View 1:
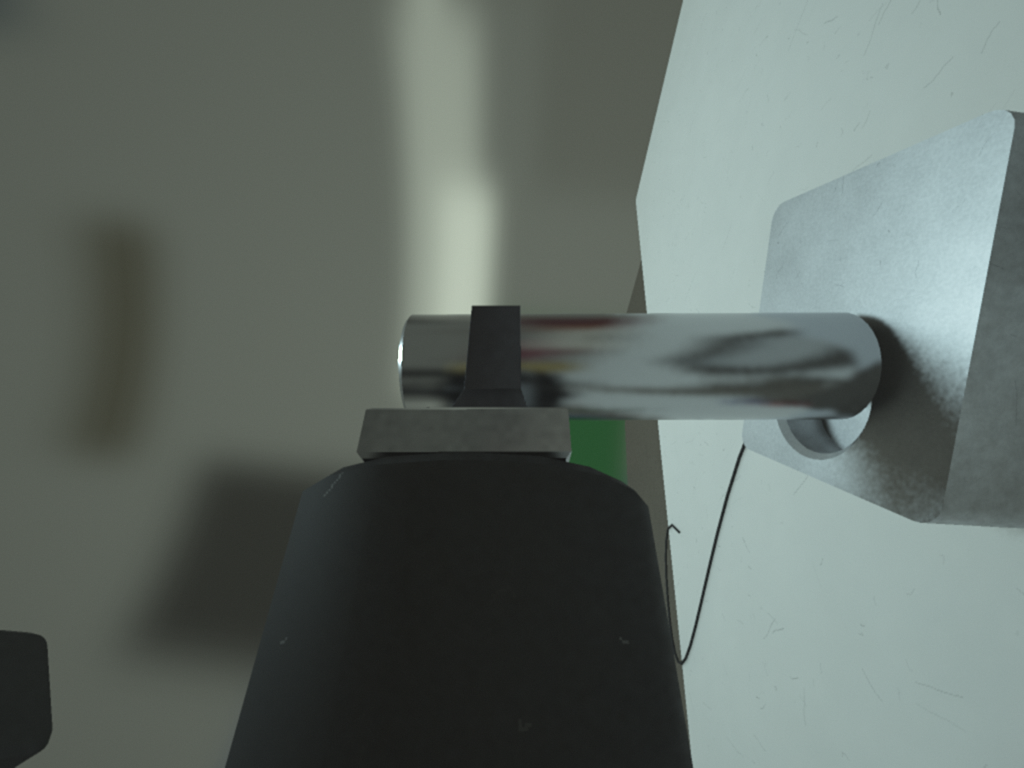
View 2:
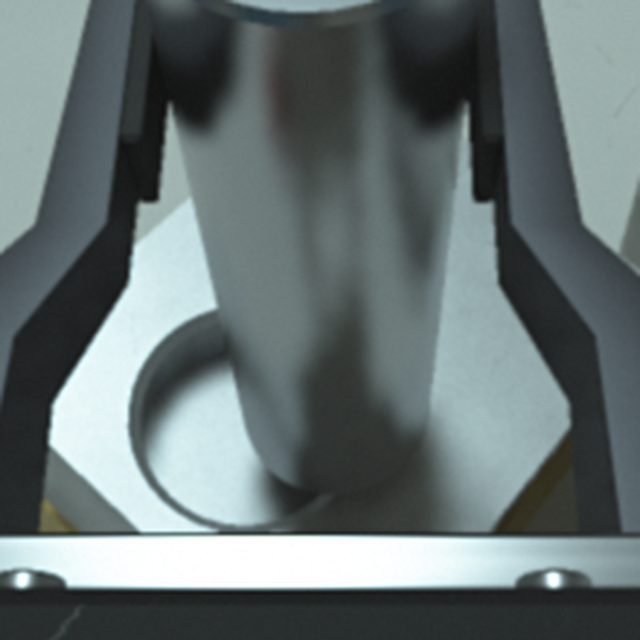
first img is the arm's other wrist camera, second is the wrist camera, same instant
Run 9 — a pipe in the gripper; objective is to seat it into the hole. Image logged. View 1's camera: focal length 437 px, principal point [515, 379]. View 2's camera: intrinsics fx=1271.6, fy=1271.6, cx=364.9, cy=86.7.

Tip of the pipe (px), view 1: [837, 366]
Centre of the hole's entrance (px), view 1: [816, 397]
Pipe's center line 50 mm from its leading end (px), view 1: [663, 366]
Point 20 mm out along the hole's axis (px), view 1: [756, 392]
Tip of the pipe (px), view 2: [335, 400]
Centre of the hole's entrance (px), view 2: [247, 413]
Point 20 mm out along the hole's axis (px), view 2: [253, 365]
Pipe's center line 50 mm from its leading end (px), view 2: [328, 264]
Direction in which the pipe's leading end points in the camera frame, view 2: [0.00, 0.56, 0.83]
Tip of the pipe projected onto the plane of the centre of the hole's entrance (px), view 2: [333, 407]
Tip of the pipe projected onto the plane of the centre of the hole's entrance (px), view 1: [847, 366]
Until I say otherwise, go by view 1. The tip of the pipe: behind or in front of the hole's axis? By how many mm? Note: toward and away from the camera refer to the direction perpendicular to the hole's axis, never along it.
In front, 10 mm
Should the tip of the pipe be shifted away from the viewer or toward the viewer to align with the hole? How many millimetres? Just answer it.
Away, 10 mm
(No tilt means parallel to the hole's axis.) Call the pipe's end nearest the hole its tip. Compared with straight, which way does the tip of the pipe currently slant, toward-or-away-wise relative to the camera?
Toward the camera
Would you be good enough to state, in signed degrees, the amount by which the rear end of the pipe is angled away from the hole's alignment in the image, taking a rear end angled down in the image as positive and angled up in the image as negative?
+5°
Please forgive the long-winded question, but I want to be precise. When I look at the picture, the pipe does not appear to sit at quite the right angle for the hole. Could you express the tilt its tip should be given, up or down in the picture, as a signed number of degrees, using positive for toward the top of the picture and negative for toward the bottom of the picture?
-5°
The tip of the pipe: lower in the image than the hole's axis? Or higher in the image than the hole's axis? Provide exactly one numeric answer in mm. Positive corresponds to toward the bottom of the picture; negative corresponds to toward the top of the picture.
-10
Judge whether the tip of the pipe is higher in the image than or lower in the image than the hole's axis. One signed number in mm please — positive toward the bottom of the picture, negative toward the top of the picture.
-10
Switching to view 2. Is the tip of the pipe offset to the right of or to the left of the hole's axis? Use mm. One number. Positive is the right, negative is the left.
+14
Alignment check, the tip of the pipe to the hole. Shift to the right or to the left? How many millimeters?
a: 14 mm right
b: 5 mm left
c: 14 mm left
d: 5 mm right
c
